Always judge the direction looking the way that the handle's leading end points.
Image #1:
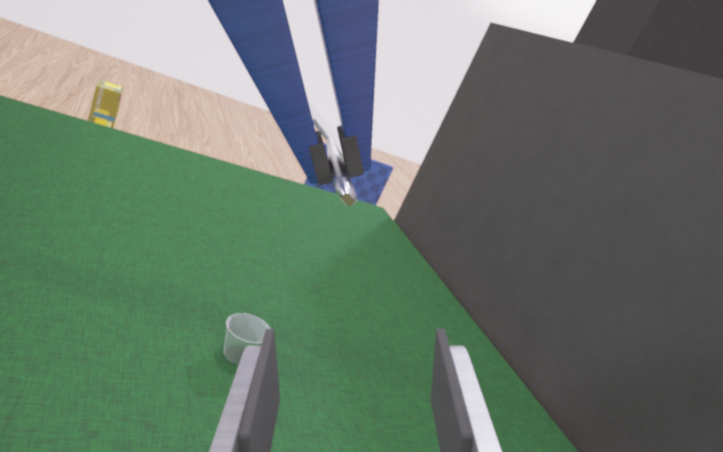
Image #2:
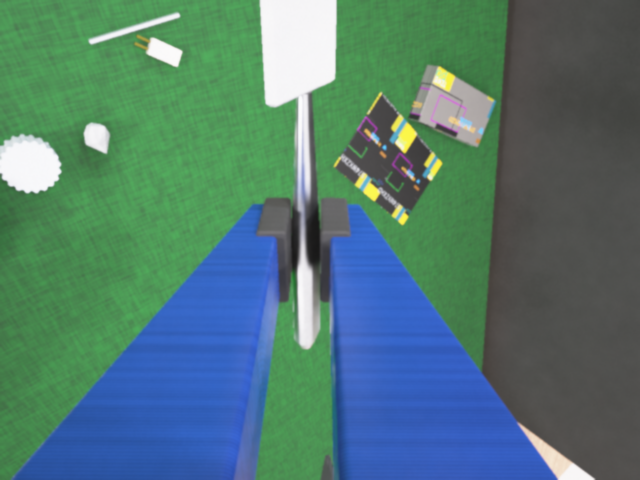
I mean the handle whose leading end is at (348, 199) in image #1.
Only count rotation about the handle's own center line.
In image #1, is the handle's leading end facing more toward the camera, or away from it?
toward

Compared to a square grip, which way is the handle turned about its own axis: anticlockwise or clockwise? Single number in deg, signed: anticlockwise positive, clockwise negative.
-24

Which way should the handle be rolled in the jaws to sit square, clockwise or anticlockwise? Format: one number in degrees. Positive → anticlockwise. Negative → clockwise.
24
